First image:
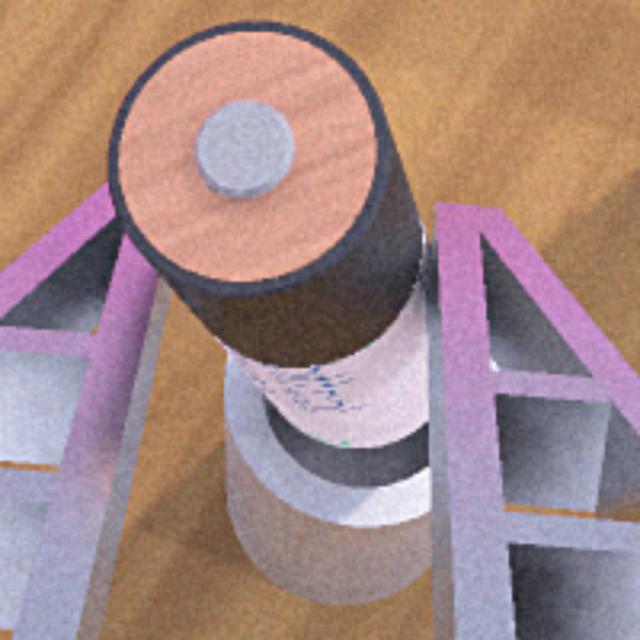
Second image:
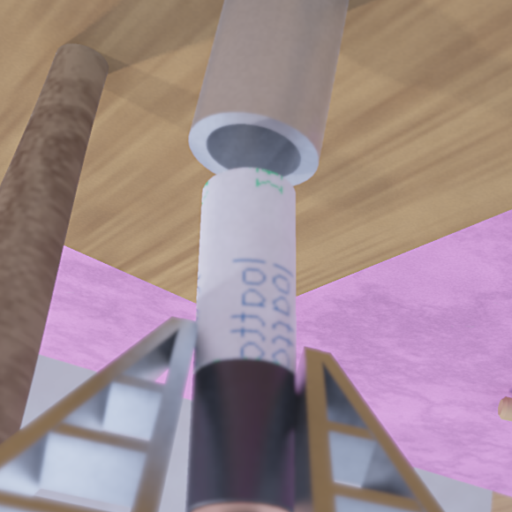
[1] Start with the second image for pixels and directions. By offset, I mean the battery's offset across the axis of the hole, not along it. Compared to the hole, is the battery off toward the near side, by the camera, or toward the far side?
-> Toward the far side, 0.9 mm.

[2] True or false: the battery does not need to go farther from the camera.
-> True

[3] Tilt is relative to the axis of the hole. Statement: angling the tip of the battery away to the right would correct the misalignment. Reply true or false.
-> true

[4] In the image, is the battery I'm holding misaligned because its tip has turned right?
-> No

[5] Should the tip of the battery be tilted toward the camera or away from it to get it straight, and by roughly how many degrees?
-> Toward the camera, 5°

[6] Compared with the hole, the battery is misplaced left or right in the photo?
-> Right

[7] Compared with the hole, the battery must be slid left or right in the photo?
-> Left

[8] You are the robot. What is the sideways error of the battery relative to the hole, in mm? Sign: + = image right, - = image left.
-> +0.7 mm
